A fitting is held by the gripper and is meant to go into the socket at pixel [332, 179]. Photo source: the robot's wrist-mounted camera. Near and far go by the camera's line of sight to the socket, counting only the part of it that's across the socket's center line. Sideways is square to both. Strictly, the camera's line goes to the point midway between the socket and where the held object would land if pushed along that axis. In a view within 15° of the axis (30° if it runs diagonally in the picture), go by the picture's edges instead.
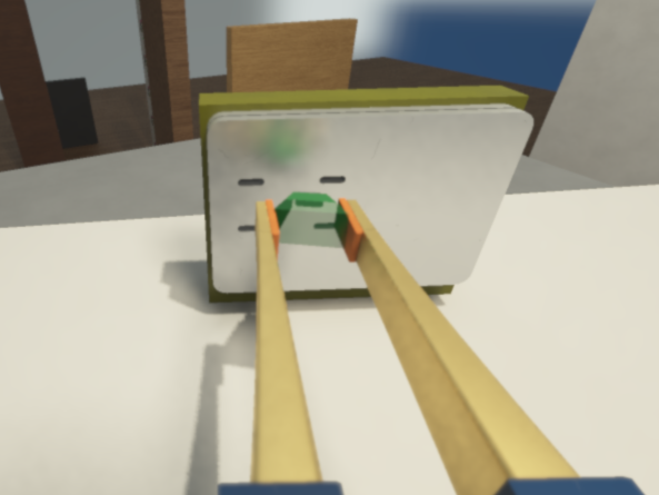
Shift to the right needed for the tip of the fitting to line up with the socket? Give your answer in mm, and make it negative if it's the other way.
+10.6
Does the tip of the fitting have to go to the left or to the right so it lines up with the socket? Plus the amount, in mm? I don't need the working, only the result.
Right, 10.6 mm
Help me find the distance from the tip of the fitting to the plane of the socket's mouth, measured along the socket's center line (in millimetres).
9.9 mm
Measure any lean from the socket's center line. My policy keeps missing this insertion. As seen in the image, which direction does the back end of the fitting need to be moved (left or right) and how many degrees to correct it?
Right, 7 degrees
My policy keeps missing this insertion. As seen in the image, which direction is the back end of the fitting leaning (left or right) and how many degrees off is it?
Left, 7 degrees
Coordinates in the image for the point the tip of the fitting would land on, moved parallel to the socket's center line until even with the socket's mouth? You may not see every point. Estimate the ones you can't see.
(303, 183)
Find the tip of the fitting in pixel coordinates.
(309, 194)
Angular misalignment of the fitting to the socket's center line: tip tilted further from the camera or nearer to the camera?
Further
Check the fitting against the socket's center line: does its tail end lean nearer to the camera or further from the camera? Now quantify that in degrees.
Nearer, 13°
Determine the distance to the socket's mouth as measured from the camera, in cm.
16.4 cm
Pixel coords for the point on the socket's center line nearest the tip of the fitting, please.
(339, 191)
